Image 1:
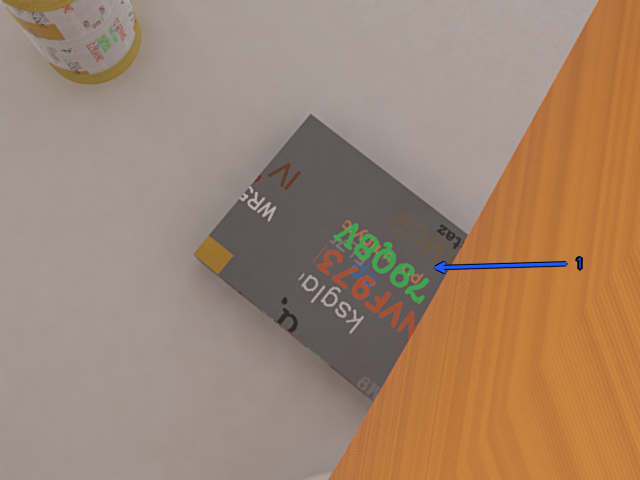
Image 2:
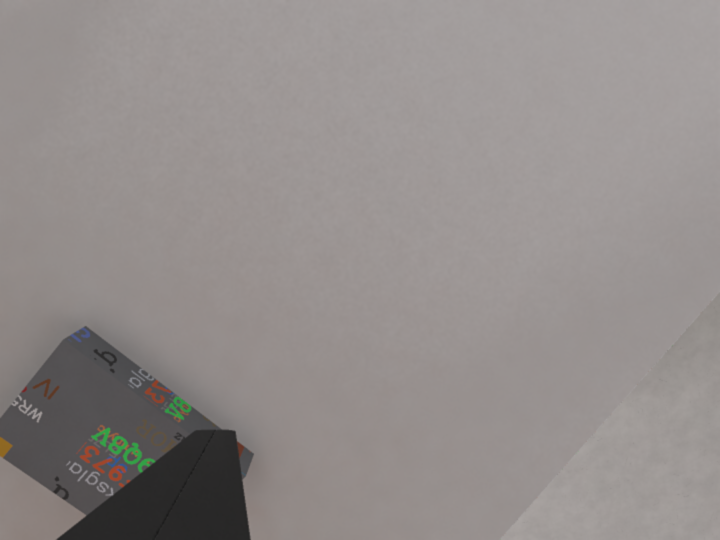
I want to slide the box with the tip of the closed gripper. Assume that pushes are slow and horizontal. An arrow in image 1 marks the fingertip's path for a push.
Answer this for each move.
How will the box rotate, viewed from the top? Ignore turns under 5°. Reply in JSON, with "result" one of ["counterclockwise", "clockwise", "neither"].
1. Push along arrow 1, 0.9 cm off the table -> {"result": "clockwise"}
